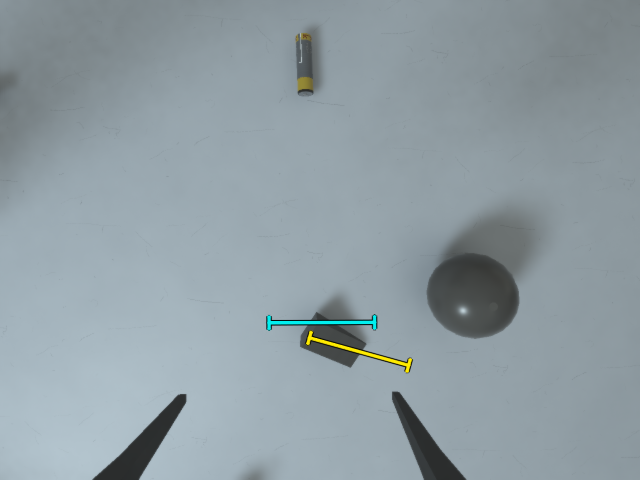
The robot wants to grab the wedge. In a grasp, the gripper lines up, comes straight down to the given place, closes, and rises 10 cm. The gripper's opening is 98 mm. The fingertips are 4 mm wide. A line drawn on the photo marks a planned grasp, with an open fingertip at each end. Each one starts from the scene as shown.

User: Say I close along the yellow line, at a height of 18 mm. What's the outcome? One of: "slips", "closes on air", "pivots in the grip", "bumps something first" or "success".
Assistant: bumps something first

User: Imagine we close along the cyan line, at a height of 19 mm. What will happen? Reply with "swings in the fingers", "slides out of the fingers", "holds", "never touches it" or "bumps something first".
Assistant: slides out of the fingers
